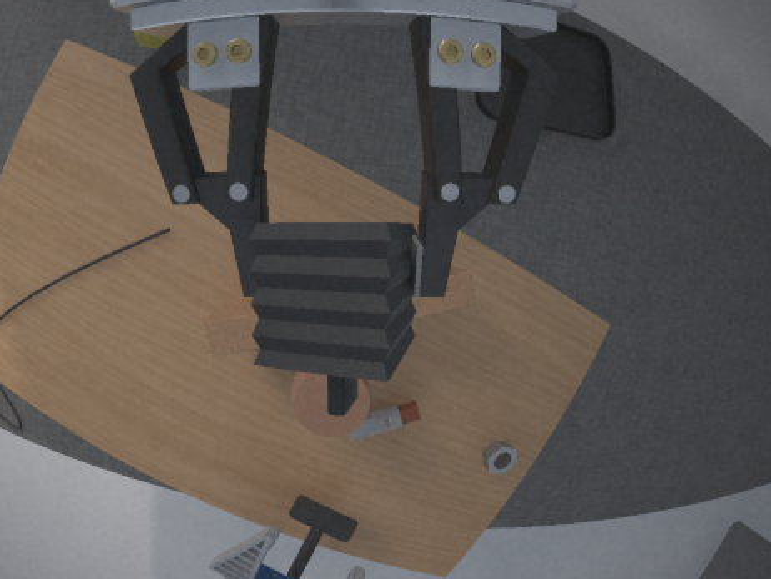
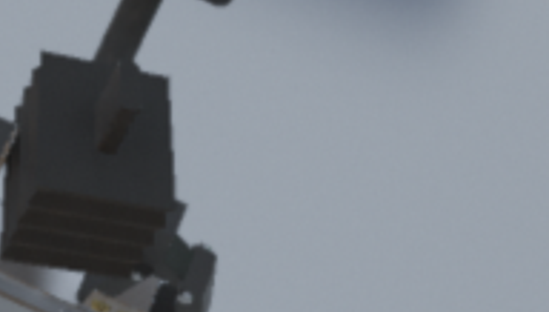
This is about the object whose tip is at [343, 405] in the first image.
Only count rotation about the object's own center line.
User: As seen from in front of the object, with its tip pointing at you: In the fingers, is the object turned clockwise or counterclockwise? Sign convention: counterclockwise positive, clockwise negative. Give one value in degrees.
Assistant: 18.4

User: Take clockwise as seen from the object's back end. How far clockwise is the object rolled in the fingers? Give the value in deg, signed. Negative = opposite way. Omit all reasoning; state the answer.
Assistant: 18.4

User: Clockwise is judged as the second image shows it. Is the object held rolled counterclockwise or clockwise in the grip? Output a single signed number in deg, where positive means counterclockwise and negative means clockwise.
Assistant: 18.4

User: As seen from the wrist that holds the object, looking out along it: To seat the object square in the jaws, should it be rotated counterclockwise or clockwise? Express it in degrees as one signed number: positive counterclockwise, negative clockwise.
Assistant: 18.4
